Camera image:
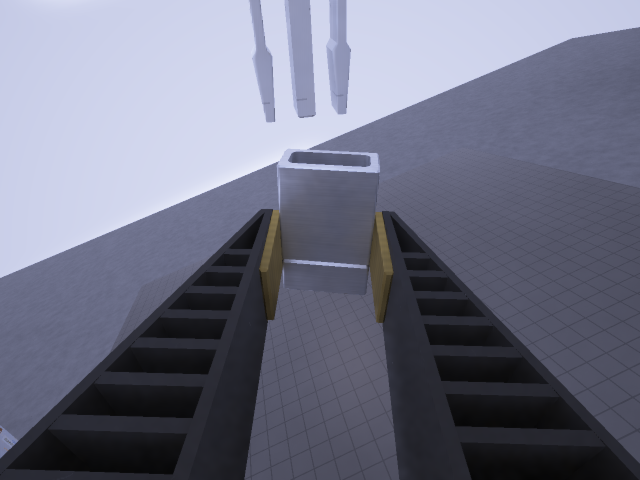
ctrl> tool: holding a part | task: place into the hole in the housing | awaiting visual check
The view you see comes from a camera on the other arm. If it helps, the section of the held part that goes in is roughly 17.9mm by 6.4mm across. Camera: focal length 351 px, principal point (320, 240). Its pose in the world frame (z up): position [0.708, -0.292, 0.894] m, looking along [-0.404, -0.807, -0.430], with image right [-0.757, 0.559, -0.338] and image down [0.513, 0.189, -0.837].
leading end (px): (304, 112)
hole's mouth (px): (329, 158)
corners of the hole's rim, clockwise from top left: (292, 151), (370, 155), (370, 167), (286, 162)
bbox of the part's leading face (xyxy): [264, 103, 346, 122]
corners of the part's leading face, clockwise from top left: (264, 112), (339, 103), (346, 113), (266, 122)
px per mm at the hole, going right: 4.2
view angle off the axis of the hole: 70°
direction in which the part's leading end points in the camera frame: [0.04, 0.78, 0.63]
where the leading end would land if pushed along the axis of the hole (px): (305, 169)
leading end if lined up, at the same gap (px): (331, 105)

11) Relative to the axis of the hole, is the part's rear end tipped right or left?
left

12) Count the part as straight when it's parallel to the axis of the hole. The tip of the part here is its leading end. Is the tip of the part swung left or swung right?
It's swung right.

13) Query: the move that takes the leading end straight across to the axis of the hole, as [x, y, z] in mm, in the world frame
[-8.5, -2.2, -1.3]

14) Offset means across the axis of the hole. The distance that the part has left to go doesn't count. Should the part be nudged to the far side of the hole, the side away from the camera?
Yes

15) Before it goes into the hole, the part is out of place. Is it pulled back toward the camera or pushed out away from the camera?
Pulled back

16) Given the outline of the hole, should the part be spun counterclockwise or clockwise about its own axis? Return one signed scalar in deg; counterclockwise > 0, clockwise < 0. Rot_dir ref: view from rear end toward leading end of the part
-17

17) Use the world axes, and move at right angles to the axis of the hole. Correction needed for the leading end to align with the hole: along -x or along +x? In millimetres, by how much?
8.5 mm -x

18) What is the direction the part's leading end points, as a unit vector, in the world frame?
[0.11, -0.34, -0.94]

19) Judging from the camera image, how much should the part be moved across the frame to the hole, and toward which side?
5.7 mm toward the right

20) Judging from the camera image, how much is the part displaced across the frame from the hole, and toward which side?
5.7 mm toward the left

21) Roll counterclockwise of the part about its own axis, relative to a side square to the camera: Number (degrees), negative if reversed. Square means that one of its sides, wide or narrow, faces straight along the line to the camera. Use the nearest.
7

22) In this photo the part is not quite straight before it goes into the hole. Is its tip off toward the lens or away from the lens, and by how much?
Away from the lens, 6°

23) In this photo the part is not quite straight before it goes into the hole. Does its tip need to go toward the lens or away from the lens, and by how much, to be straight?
Toward the lens, 6°
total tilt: 7°
